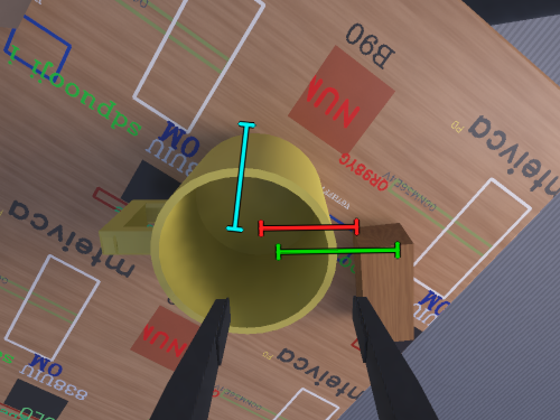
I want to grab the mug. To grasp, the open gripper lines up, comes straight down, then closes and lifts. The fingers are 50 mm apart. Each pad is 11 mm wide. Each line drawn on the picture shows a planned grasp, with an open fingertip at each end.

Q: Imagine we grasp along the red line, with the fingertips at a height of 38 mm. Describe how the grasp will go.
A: It's held firmly, and lifts cleanly.
